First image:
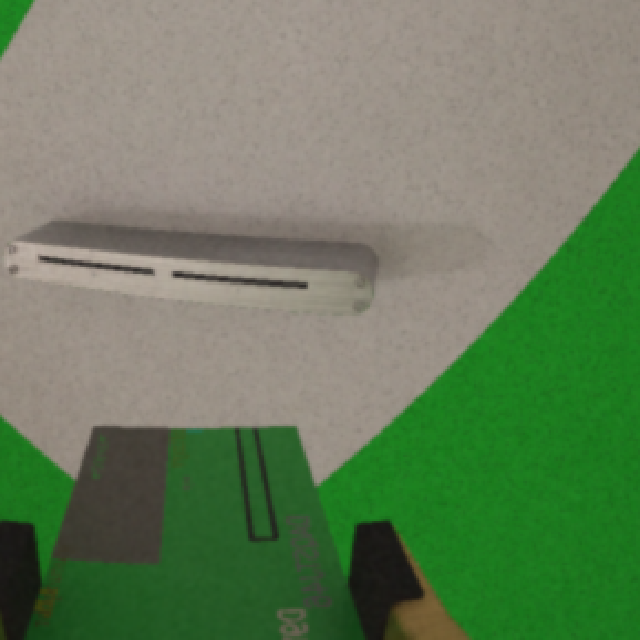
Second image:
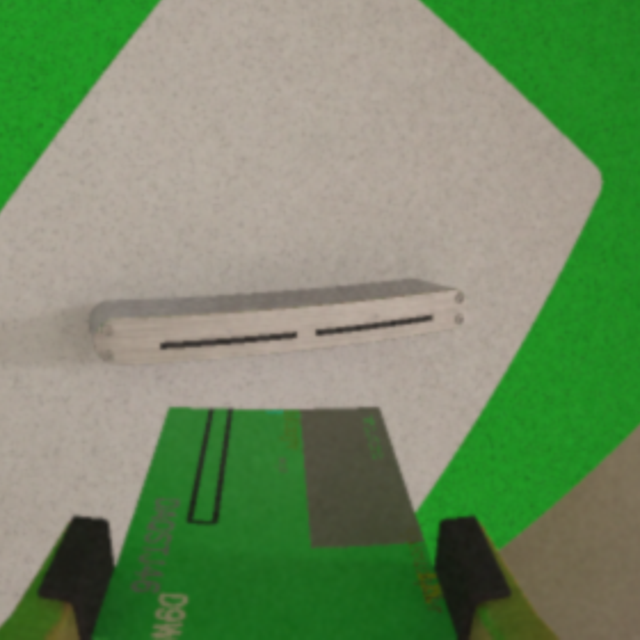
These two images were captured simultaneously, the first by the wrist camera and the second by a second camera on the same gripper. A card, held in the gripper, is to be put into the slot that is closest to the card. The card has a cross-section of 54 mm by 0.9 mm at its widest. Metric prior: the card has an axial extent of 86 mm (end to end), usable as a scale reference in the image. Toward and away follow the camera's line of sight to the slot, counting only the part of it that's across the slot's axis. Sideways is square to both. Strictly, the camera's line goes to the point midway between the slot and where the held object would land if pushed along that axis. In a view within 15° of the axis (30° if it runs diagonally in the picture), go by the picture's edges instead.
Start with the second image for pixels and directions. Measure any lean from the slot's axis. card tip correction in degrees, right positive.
-18.1
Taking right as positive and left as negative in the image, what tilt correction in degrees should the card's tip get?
-18.1°
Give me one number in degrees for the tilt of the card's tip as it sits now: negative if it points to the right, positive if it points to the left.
-18.1°
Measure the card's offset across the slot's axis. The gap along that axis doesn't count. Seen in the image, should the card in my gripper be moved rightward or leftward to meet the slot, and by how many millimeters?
Rightward, 14.0 mm
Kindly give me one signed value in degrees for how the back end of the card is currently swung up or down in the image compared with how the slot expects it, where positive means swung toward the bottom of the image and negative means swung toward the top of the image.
+6.4°
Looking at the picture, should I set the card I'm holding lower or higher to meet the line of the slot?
lower
